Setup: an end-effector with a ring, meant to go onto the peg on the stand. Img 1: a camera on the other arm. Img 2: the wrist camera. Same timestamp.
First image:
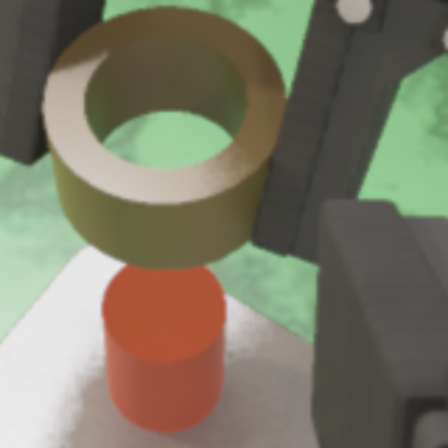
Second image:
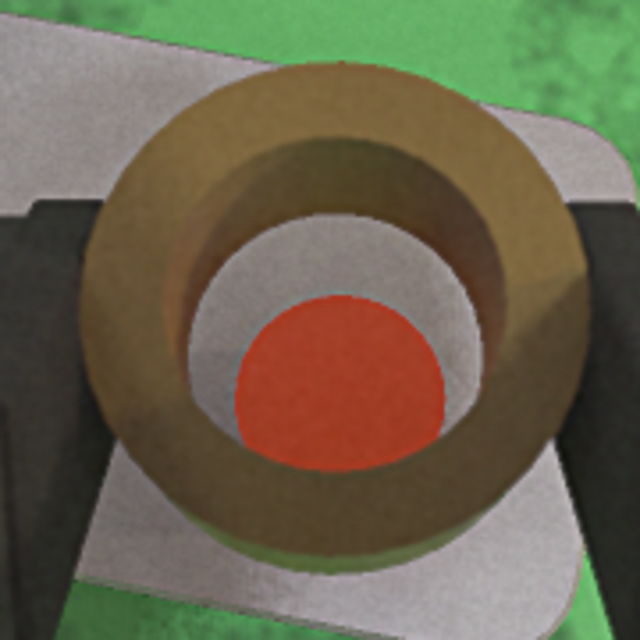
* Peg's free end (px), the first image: (163, 306)
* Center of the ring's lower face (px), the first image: (168, 173)
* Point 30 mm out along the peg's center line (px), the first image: (161, 216)
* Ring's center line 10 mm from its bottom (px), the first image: (167, 137)
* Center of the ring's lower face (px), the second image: (335, 354)
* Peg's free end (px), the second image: (340, 397)
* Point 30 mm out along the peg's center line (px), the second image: (338, 344)
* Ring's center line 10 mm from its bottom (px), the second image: (335, 328)
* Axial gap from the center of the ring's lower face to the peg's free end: 38.7 mm
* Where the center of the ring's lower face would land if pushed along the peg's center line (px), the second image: (338, 422)
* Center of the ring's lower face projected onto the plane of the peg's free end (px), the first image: (170, 295)
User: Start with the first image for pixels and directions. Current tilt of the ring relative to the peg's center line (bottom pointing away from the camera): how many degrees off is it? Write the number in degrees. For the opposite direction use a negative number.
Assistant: +0.7
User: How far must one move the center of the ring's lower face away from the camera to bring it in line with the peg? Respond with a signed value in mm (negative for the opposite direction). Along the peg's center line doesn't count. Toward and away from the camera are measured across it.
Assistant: -2.3
